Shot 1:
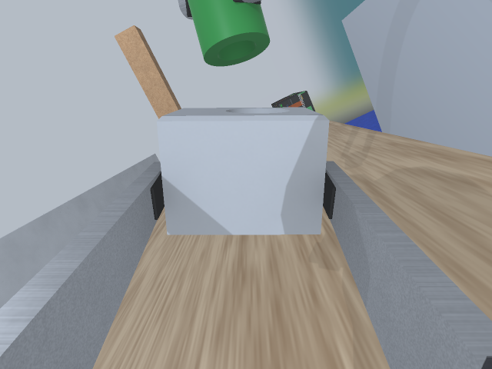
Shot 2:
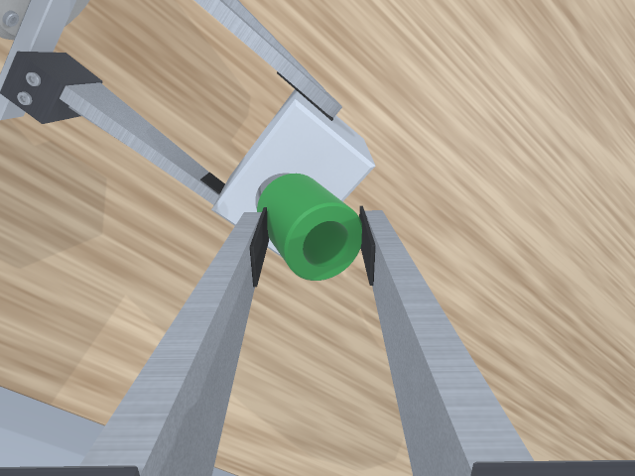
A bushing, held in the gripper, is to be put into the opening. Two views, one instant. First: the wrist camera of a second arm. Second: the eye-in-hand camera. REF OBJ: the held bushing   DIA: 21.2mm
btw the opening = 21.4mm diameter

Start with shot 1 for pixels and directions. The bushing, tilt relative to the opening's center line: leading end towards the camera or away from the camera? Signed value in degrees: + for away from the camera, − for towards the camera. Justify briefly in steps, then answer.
If it were straight, the bushing would be seen about 96° from end-on
It's seen about 112° from end-on
Its rear end leans 112 - 96 = 16° away from the camera, so its leading end points towards the camera
Answer: -16
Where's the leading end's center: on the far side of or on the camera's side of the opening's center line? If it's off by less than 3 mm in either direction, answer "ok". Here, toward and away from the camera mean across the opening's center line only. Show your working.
Shot 1: leading end at (237, 50), opening at (257, 110)
Shot 2: leading end at (291, 208), opening at (286, 202)
Let g be the gap along the axis, d the offset away from shot 1's camera, and s the offset to the right in shot 1
s ≈ -6.6 mm
In shot 1 it looks 18.0 mm out along the axis: 1.0 g + 0.08 d = 18.0
In shot 2 it looks 1.8 mm across the axis (right is positive): 0.87 d - 0.49 s = 1.8
Solving: g = 18.1 mm, d = -1.6 mm
Answer: ok
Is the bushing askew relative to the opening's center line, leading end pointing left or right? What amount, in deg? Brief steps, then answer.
Leading end at (237, 50)
10 mm back along its center line: (228, 19)
If it were straight, that would be at (236, 14)
The difference has a component of 8.6 px left
At about 3.28 px/mm, that's 8.6 / 3.28 = 2.6 mm
Its rear end leans asin(2.6 / 10) = 15° that way, so its leading end points right
Answer: right, 15°
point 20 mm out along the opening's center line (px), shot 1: (258, 45)
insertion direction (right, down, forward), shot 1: [0.01, 0.95, 0.31]
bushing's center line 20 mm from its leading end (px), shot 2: (318, 236)
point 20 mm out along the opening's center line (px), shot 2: (282, 229)
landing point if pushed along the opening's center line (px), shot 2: (294, 185)
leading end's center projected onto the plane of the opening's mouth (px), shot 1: (237, 111)
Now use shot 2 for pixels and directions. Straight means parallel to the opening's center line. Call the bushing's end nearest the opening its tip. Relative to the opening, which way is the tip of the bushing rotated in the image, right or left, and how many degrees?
Left, 22 degrees
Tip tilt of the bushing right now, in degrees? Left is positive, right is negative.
+22°
